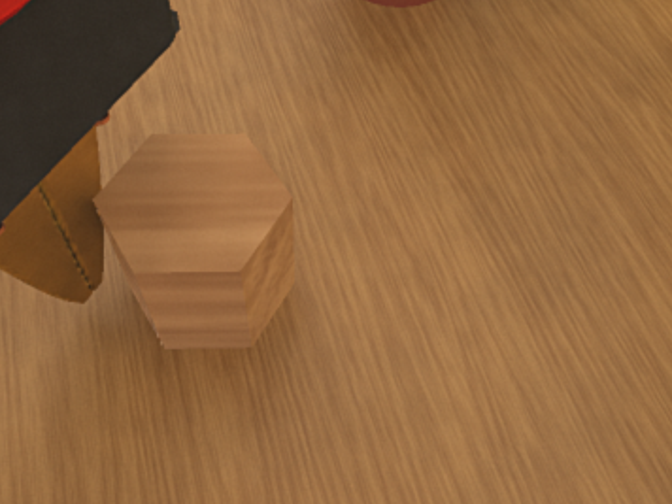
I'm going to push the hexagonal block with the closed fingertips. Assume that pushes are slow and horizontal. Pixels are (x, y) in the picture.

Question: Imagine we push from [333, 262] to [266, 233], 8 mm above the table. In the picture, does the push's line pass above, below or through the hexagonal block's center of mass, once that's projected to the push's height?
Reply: Above it

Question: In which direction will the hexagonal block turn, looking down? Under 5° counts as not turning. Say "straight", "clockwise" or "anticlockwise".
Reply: anticlockwise
